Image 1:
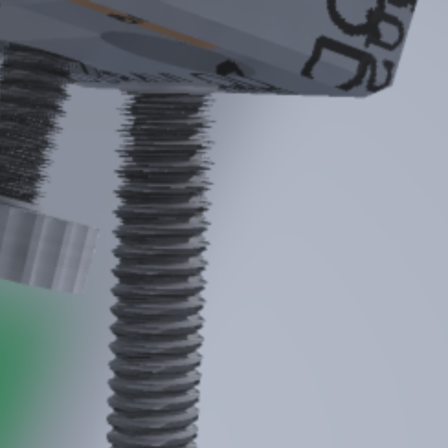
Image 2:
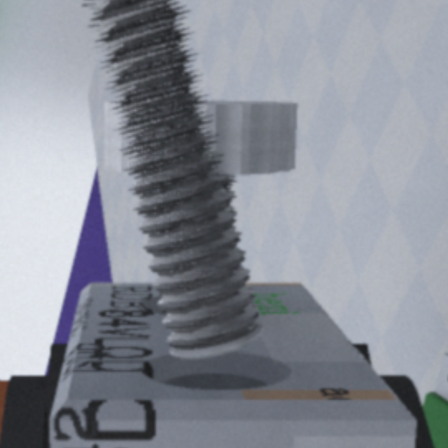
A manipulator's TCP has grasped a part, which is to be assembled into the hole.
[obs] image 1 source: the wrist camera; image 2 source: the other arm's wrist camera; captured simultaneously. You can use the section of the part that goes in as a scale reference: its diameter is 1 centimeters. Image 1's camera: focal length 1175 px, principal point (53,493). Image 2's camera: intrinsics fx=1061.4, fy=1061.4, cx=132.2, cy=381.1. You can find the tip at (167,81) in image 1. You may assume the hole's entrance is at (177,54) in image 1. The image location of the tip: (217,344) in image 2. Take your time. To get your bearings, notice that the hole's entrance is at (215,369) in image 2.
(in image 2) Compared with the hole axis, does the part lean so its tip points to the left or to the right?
Right
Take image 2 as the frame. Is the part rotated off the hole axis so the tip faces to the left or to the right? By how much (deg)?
Right, 14°
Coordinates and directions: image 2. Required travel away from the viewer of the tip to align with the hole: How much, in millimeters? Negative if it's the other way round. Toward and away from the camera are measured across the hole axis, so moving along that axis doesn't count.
-0.3
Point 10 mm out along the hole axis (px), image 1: (150,160)
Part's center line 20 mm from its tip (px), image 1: (158,289)
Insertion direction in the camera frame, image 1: [0.24, -0.94, -0.23]
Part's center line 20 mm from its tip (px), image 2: (170,149)
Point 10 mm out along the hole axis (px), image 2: (217,272)
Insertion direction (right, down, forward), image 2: [0.00, 0.96, 0.27]
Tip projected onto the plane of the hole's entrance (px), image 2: (216,368)
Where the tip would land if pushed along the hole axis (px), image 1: (174,54)
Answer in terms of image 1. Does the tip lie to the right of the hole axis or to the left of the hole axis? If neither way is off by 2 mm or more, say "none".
none
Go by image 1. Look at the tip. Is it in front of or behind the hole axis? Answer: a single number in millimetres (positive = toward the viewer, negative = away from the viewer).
-0.1
